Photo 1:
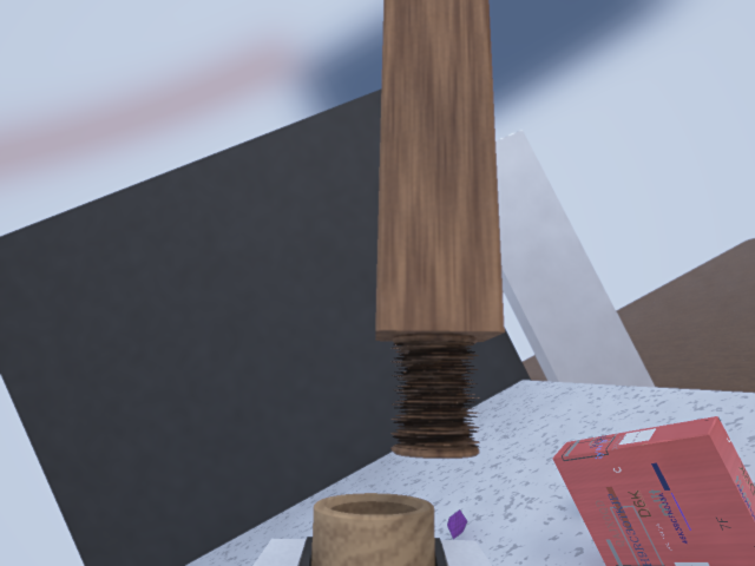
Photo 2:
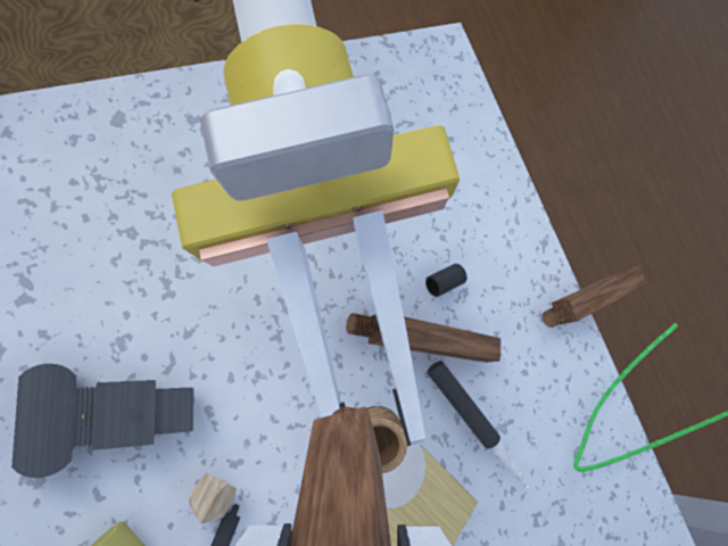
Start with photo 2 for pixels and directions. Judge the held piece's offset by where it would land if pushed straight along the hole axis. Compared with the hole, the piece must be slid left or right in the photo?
Right

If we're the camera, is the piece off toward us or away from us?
toward us
